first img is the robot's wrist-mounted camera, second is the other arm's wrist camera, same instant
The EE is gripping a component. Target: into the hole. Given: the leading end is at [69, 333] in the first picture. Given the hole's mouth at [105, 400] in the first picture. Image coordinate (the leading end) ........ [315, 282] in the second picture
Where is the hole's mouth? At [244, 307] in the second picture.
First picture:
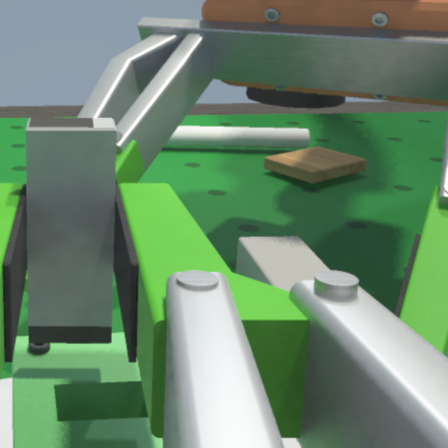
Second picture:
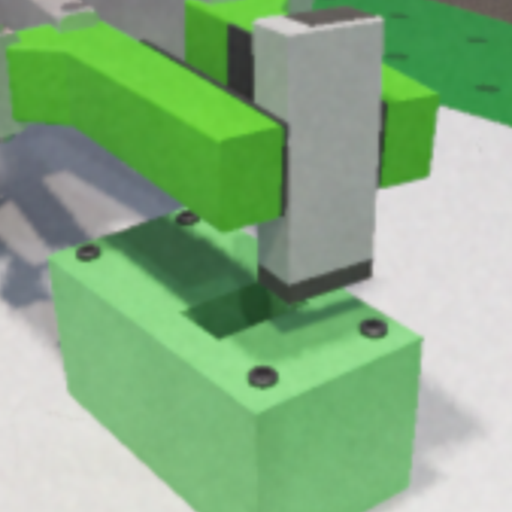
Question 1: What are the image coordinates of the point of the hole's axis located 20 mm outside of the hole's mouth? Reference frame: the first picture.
[107, 298]
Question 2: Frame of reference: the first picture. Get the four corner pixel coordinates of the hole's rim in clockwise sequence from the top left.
[53, 384], [149, 380], [161, 416], [57, 421]
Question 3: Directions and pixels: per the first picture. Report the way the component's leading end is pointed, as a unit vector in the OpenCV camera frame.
[-0.01, 0.96, 0.28]
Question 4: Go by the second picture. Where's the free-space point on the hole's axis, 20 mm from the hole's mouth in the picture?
[241, 192]
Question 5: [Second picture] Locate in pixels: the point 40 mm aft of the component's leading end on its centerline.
[318, 24]
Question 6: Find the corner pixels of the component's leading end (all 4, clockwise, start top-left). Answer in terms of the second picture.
[262, 285], [339, 260], [368, 279], [289, 305]
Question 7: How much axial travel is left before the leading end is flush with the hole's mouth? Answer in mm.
7 mm
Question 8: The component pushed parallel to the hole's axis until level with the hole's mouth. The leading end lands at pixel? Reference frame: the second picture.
[315, 323]
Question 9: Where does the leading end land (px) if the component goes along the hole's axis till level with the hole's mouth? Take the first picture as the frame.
[69, 367]
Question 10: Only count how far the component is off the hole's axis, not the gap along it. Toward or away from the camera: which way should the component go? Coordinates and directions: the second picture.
Away from the camera
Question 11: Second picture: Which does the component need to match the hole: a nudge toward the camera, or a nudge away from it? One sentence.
It needs a nudge away from the camera.
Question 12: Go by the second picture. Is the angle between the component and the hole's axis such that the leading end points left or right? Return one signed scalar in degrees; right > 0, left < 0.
0
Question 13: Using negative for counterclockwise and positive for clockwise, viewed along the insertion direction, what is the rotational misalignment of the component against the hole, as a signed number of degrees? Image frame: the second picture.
+5°
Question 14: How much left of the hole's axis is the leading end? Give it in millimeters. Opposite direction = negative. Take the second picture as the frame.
-11
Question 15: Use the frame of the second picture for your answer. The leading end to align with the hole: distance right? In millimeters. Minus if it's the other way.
-11
